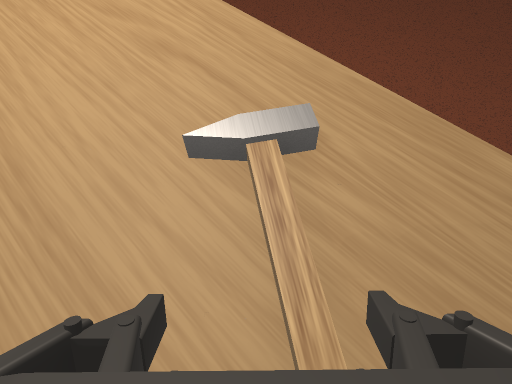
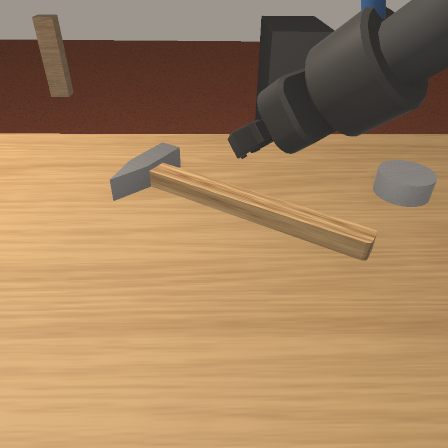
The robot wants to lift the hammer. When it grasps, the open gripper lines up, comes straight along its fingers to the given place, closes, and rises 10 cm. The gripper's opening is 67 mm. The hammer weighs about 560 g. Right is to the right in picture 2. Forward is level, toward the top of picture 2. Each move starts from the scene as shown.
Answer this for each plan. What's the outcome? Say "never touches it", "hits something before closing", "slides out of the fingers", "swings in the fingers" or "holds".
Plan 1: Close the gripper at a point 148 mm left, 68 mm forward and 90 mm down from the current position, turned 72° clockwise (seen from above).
swings in the fingers
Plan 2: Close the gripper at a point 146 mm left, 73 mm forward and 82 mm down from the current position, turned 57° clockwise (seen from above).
swings in the fingers
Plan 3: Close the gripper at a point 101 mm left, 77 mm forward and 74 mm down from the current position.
never touches it
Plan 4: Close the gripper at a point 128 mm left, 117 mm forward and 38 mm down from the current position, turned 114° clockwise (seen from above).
never touches it
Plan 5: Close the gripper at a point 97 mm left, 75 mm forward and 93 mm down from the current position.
holds
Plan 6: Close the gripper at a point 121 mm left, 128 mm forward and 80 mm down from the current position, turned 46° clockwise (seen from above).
slides out of the fingers
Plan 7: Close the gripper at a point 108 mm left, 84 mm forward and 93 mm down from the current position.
holds
